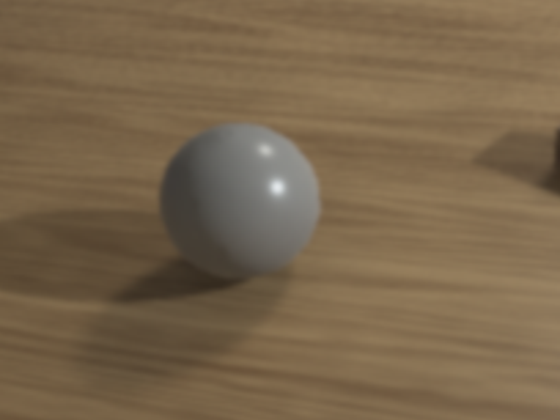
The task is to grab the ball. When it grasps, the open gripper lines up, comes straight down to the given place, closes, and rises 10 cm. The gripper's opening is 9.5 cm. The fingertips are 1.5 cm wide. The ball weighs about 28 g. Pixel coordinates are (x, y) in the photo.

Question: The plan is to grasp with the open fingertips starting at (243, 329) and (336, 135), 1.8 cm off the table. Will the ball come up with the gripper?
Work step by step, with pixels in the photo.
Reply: Way in: clear.
The fingers overlap it by 2.5 cm from their tips.
Width at the pads: 4.1 cm
Once gripped, the pads press on it about 20° from head-on.
Weight: about 28 g
Center of mass: (241, 201), 1.6 cm horizontally from the middle of where it's gripped
The pads can hold that.
Answer: Yes
